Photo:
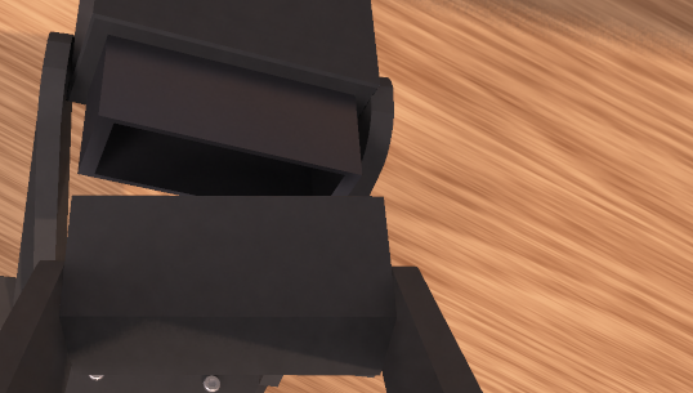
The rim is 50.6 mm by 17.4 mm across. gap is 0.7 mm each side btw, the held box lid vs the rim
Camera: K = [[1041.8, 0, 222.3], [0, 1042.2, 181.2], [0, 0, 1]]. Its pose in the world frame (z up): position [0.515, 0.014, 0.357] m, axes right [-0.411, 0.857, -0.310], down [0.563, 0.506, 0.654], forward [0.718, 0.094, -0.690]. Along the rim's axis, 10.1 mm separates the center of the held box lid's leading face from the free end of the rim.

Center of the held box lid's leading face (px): (227, 228)
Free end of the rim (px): (219, 174)
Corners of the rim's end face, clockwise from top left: (98, 115), (362, 175), (326, 226), (77, 173)
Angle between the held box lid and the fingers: 35 degrees
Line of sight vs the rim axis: 51 degrees
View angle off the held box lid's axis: 57 degrees
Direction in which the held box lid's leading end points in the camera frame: [0.00, -0.81, 0.59]
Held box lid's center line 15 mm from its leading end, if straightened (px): (226, 298)
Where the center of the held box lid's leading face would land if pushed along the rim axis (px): (227, 185)
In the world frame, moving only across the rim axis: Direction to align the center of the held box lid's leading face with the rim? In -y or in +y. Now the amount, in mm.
3 mm -y
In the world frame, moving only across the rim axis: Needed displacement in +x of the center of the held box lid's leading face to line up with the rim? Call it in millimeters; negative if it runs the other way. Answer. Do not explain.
-2
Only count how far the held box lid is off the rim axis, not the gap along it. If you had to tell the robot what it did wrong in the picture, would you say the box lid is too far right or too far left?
I'd say it's too far right.
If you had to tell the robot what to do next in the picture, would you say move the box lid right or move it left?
I'd say move it left.
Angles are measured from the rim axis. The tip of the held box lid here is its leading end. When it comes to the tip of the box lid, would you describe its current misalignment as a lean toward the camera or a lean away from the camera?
Toward
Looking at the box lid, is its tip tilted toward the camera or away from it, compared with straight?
toward
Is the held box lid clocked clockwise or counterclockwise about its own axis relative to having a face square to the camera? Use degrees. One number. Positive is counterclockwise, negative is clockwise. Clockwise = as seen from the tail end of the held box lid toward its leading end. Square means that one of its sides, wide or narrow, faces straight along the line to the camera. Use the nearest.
-1
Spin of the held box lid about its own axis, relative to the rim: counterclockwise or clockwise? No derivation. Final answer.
Counterclockwise
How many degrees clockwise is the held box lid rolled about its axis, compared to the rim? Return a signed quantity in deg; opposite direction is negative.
-18
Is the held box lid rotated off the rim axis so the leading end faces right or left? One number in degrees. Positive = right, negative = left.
-1
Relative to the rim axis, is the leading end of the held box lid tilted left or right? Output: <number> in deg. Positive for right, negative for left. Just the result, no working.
-1
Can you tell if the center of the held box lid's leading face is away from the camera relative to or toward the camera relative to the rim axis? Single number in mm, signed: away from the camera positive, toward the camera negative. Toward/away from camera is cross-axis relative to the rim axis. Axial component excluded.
3
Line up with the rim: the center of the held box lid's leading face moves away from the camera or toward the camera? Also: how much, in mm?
3 mm toward
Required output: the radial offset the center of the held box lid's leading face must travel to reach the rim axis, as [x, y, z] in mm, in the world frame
[-2.3, -2.6, 0.9]
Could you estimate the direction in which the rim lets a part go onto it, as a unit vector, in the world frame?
[0.00, -0.33, -0.94]
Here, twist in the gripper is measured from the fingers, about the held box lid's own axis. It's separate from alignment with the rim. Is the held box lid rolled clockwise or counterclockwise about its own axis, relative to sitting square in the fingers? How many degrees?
0 degrees
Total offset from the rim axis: 4 mm
